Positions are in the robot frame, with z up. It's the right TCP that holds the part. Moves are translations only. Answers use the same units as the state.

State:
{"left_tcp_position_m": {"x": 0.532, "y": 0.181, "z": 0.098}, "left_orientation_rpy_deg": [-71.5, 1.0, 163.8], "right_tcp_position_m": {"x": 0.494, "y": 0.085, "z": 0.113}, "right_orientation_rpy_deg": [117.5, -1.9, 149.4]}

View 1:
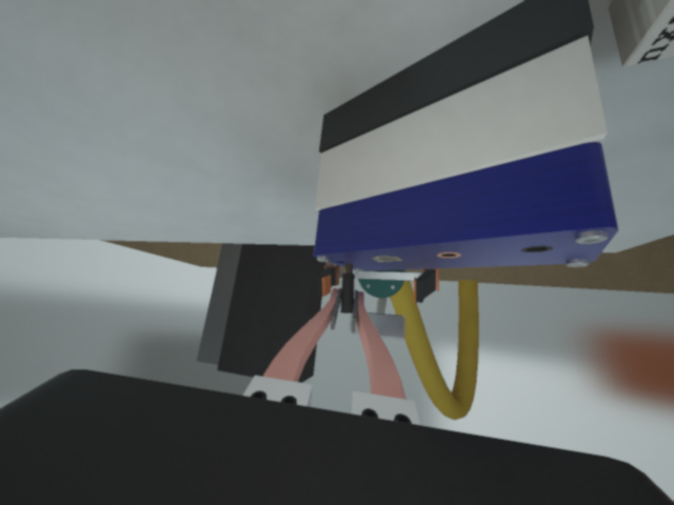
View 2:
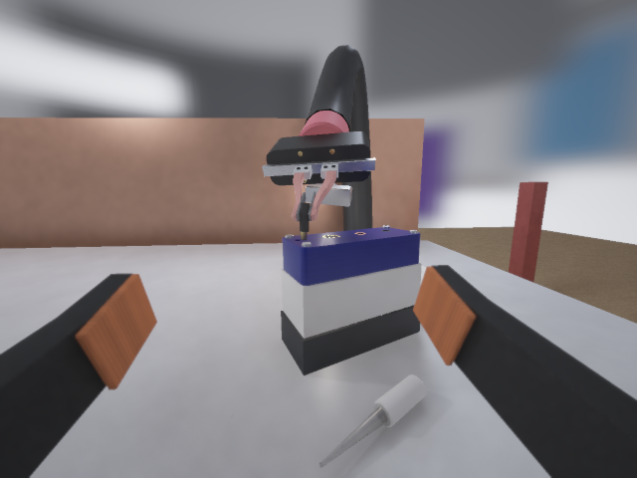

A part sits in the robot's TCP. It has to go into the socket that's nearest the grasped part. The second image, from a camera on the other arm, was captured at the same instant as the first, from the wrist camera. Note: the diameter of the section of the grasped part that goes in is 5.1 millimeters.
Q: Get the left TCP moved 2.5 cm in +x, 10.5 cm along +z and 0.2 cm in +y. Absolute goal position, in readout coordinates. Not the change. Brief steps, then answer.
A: Now at {"x": 0.532, "y": 0.181, "z": 0.098}
Move by {"x": 0.025, "y": 0.002, "z": 0.105}
x: 0.532 + 0.025 = 0.557
y: 0.181 + 0.002 = 0.183
z: 0.098 + 0.105 = 0.203
So: {"x": 0.557, "y": 0.183, "z": 0.203}
